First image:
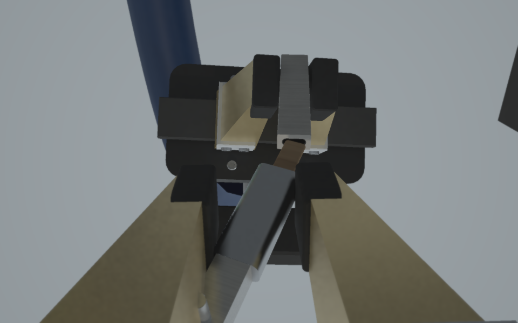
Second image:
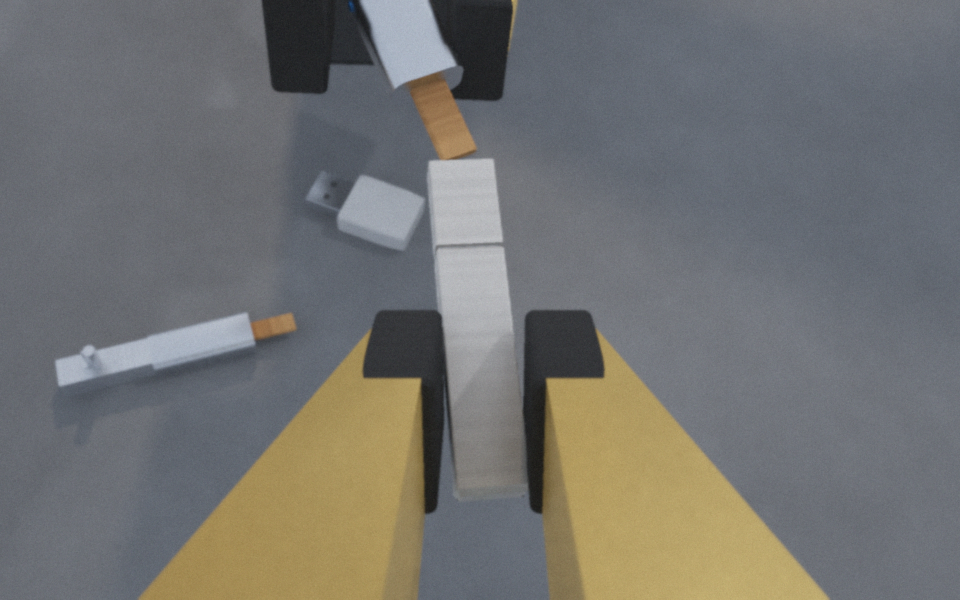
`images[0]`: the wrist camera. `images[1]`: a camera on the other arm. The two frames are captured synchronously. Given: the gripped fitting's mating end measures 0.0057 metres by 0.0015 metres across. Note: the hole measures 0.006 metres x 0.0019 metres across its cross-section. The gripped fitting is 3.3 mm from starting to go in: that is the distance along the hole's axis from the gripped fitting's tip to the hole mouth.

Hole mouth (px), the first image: (293, 142)
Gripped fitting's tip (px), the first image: (295, 144)
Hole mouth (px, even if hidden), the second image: (460, 169)
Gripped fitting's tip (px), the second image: (459, 156)
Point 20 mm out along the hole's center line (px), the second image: (448, 54)
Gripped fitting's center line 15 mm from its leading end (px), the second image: (419, 69)
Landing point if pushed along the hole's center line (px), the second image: (461, 176)
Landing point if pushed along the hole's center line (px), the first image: (295, 136)
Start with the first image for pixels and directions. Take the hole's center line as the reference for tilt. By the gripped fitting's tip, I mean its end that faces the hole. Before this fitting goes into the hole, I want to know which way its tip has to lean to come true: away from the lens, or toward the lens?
Away from the lens
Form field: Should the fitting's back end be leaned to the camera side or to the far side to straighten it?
The back end should be leaned 8° to the camera side.
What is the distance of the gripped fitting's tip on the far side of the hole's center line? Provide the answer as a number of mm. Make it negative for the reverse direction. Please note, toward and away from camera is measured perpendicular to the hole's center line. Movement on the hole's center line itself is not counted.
-2.0
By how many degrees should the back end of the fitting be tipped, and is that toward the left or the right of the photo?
19°, toward the right.
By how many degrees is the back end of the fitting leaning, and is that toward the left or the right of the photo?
19°, toward the left.
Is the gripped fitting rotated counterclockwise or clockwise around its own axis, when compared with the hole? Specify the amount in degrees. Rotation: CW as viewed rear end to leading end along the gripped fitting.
0°
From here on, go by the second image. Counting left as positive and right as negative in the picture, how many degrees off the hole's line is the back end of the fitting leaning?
18°
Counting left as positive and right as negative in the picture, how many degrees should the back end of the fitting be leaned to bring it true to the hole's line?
-18°
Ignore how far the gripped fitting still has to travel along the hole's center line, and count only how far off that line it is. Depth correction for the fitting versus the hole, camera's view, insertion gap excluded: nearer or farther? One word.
nearer
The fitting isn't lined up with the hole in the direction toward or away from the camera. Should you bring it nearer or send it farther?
Nearer
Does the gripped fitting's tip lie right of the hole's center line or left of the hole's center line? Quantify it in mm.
0.1 mm right
